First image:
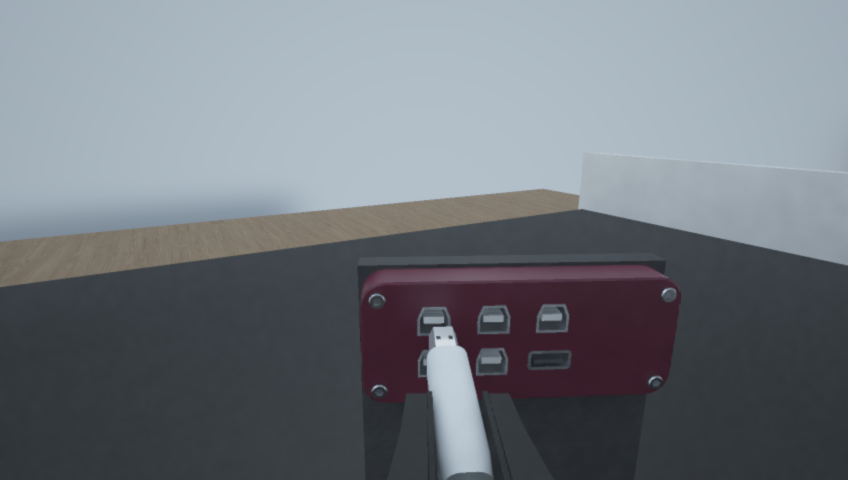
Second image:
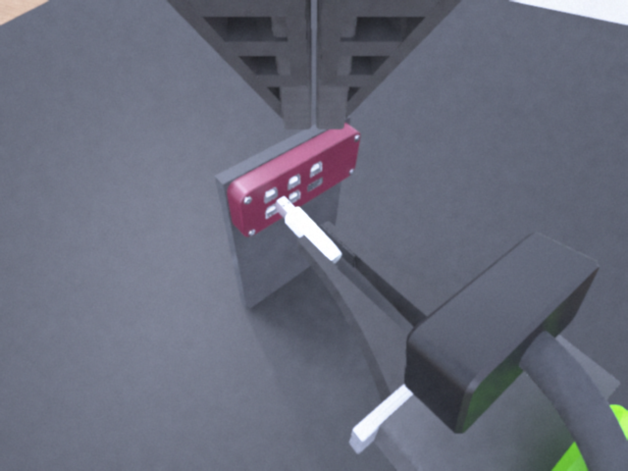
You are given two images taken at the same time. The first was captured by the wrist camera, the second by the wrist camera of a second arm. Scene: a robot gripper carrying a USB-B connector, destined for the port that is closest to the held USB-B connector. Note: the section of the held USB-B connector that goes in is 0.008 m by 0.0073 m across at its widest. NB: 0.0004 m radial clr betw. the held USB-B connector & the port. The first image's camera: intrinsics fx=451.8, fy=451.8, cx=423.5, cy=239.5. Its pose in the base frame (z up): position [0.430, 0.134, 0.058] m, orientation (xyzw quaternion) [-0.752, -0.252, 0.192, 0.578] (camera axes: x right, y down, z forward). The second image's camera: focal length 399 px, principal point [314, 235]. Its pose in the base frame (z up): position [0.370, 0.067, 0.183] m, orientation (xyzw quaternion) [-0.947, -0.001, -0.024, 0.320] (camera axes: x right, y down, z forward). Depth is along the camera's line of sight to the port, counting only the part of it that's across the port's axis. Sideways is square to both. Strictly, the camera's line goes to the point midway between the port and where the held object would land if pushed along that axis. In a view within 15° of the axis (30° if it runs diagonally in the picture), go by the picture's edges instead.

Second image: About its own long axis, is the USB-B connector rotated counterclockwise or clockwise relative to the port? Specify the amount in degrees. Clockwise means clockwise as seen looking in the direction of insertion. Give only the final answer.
0°

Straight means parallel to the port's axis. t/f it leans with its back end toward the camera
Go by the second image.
false

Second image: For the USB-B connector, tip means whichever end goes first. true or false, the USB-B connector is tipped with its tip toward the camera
true

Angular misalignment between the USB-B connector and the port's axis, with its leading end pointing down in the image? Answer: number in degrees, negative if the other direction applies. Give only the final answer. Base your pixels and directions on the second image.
-4

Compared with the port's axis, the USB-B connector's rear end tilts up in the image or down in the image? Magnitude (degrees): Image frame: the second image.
4° down

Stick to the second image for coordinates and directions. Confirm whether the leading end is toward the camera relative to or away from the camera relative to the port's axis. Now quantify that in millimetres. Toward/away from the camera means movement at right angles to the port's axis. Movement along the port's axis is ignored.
2.6 mm away
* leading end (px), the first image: [442, 336]
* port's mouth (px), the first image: [434, 321]
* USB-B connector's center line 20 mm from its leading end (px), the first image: [449, 381]
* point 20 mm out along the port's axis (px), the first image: [440, 353]
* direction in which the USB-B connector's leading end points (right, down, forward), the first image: [-0.06, -0.39, 0.92]
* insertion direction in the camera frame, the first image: [-0.06, -0.26, 0.96]
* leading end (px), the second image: [280, 201]
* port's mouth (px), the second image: [271, 194]
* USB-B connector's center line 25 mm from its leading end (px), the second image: [305, 229]
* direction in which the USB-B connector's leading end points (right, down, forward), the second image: [-0.65, -0.69, 0.31]
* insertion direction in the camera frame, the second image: [-0.66, -0.62, 0.43]
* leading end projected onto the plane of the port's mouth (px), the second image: [273, 195]
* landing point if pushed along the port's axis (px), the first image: [440, 326]

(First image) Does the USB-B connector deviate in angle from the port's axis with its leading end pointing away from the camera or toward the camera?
toward

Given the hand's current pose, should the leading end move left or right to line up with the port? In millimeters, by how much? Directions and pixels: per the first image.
1.5 mm left

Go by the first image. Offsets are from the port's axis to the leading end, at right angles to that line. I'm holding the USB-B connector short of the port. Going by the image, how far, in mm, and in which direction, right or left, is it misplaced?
1.5 mm, right
